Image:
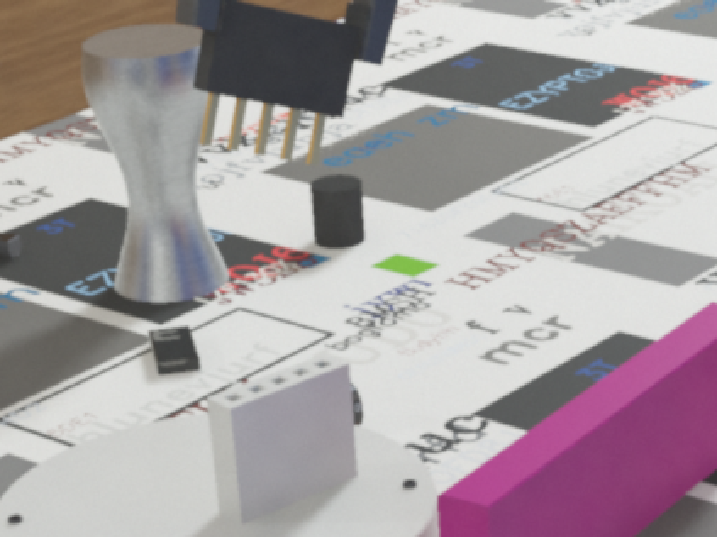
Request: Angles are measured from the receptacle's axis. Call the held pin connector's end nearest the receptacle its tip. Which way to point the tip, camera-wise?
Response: Away from the camera.

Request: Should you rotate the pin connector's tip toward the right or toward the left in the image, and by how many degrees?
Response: Toward the right, 16°

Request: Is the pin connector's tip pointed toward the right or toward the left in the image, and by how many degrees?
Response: Toward the left, 16°

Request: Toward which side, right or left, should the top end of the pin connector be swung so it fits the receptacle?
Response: left
